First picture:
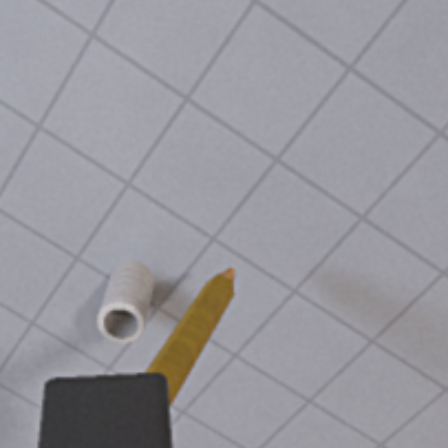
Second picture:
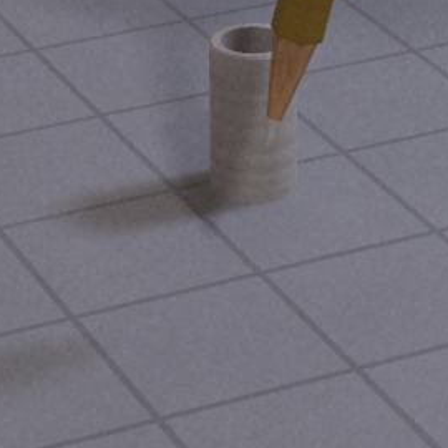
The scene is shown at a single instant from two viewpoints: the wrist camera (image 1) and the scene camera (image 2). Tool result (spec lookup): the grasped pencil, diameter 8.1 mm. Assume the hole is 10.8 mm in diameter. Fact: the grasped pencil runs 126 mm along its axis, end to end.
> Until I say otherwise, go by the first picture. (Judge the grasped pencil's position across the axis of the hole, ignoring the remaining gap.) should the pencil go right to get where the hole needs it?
no

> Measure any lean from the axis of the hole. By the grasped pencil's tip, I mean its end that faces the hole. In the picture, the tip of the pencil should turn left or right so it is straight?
left

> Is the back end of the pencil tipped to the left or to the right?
left

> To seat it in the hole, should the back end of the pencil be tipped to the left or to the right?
right

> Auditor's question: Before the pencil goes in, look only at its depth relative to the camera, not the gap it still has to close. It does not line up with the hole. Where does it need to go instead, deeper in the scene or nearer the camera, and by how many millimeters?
Deeper in the scene, 26 mm

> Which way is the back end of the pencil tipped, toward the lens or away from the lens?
Toward the lens

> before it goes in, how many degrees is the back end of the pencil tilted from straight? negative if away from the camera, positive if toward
+9°
